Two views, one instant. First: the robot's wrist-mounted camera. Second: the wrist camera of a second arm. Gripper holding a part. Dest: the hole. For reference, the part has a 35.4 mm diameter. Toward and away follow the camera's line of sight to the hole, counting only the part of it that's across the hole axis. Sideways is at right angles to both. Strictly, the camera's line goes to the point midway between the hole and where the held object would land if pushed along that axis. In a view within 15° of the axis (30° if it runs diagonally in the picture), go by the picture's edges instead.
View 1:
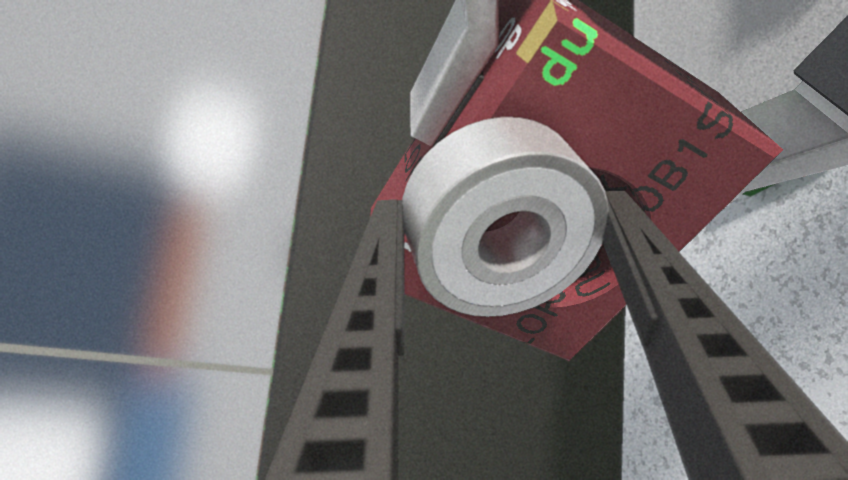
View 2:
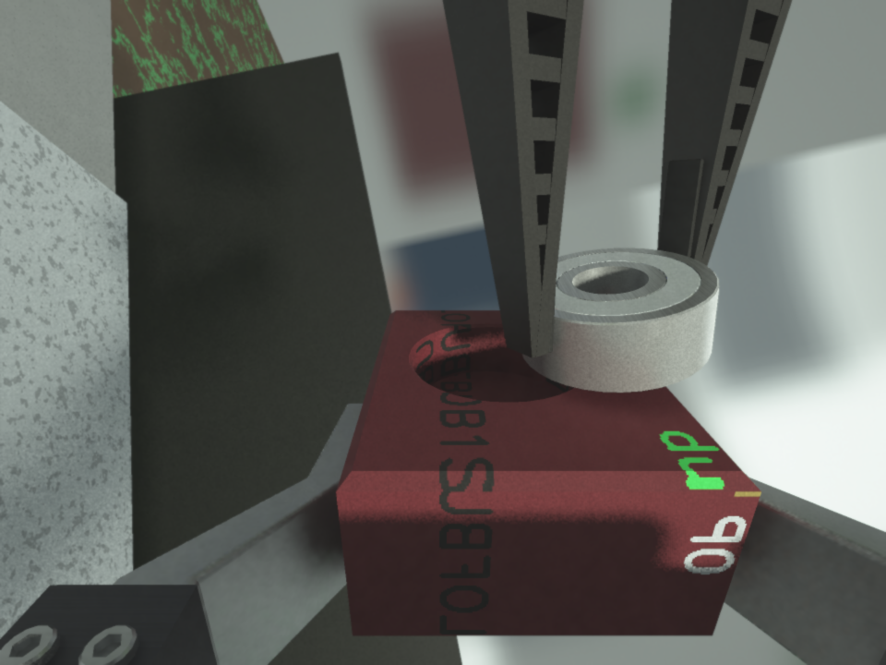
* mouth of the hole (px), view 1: [563, 243]
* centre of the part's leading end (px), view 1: [491, 202]
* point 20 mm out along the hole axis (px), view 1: [588, 306]
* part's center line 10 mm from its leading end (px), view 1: [508, 232]
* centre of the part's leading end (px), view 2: [609, 339]
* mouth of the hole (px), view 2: [497, 355]
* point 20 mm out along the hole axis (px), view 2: [501, 263]
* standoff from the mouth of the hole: 5 mm
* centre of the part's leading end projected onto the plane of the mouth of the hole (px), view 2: [605, 363]
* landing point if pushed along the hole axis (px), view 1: [488, 188]

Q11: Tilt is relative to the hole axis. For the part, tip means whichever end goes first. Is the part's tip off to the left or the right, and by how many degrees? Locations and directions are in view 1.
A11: The left, 10°

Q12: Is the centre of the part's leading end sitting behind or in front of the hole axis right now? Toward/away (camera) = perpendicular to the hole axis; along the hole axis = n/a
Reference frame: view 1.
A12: in front

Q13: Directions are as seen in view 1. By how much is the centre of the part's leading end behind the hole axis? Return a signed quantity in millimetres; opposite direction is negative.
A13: -19

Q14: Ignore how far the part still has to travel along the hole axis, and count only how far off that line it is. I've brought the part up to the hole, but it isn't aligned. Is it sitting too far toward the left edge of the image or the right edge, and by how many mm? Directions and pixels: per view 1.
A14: The left edge, 11 mm

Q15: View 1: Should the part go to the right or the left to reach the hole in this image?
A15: The right

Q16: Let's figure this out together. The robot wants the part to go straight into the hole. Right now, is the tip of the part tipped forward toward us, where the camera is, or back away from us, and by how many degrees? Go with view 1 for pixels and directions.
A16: Forward toward us, 4 degrees.

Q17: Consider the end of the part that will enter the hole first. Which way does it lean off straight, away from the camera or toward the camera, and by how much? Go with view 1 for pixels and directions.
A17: Toward the camera, 4°

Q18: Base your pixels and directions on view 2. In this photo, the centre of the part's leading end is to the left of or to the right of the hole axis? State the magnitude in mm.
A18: right, 22 mm

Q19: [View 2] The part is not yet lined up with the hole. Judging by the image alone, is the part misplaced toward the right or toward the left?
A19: Toward the right
